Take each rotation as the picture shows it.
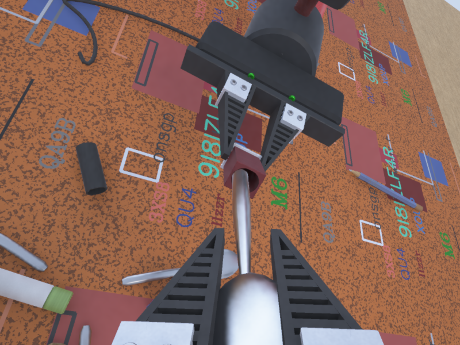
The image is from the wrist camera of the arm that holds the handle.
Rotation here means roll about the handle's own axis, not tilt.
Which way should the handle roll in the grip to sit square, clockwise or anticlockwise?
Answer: clockwise
